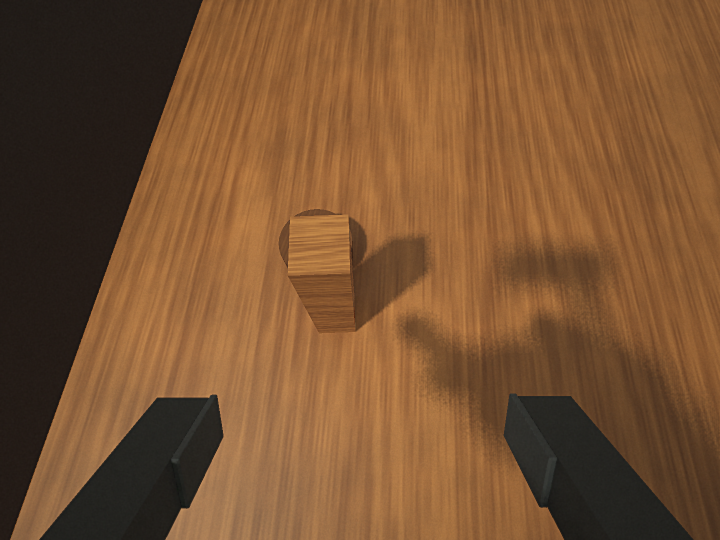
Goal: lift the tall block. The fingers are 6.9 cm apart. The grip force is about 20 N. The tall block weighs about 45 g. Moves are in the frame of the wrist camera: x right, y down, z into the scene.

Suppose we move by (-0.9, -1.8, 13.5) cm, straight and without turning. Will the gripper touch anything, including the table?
No

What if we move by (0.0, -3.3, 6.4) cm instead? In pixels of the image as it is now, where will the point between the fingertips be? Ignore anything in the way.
(361, 275)

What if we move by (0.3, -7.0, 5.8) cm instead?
(369, 183)
